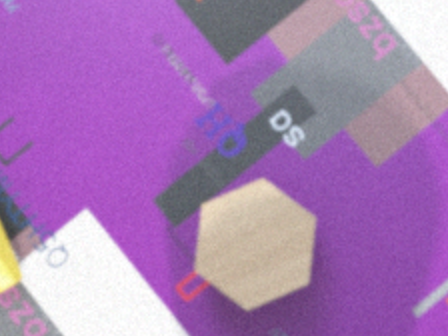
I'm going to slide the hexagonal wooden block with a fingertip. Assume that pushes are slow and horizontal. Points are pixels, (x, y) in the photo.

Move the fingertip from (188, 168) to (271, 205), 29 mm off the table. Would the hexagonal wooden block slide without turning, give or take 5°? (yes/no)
no
